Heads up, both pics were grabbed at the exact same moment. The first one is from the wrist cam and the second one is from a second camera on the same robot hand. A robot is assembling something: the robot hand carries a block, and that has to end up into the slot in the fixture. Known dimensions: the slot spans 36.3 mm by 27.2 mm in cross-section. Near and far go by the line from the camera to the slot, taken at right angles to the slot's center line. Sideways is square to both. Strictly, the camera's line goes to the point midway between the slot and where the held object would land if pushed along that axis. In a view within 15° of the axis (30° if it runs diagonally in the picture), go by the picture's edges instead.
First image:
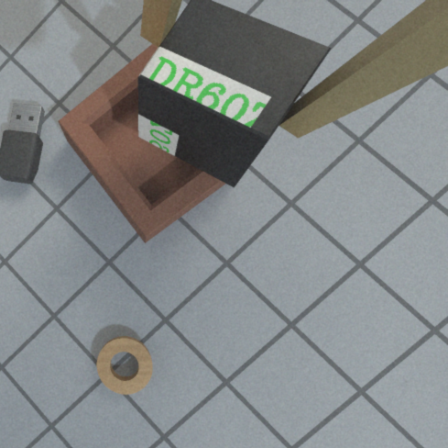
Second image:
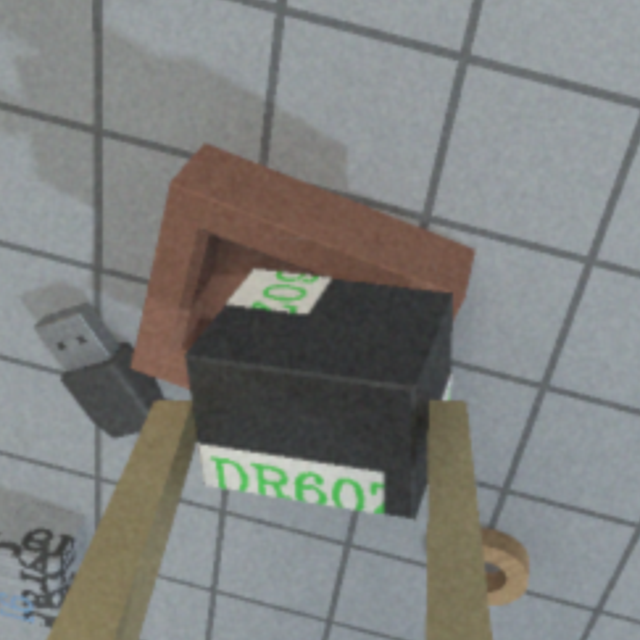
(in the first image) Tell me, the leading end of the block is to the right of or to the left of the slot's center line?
Right
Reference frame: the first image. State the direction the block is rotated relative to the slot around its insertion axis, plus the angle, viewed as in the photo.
counterclockwise, 20°
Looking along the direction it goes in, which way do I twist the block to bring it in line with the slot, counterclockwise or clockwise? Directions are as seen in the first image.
Twist it 20° clockwise.
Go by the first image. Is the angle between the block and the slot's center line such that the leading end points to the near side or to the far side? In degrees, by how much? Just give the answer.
Near side, 5 degrees
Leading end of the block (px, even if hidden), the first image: (206, 129)
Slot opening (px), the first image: (152, 136)
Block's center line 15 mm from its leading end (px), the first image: (218, 96)
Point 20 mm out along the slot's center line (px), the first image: (156, 102)
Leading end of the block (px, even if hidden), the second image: (355, 341)
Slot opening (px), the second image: (287, 336)
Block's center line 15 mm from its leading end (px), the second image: (326, 394)
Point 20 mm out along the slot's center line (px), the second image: (251, 409)
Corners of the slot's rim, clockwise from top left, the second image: (205, 239), (405, 316), (359, 422), (177, 354)
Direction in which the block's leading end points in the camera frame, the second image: [0.21, -0.48, 0.85]
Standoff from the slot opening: 0.0081 m
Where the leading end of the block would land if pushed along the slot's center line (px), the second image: (365, 314)
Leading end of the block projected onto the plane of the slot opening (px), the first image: (200, 141)
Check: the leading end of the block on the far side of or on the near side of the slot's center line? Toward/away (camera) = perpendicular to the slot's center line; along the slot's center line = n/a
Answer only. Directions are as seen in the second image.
Near side
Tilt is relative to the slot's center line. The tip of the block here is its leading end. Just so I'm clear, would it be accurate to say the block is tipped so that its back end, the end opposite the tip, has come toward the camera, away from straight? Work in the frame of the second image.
Yes
